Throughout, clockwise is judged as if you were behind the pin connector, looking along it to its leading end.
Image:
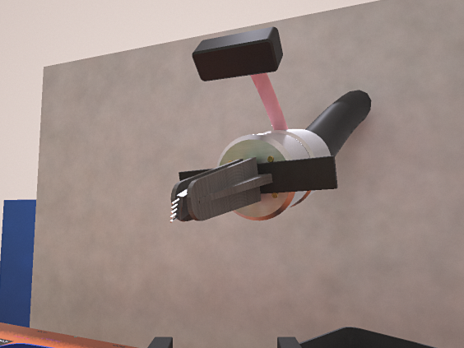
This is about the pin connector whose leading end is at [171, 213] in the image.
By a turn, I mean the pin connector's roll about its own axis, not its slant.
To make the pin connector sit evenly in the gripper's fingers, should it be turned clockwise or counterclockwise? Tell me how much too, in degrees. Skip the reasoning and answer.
19° clockwise
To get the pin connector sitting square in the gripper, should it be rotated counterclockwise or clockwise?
clockwise
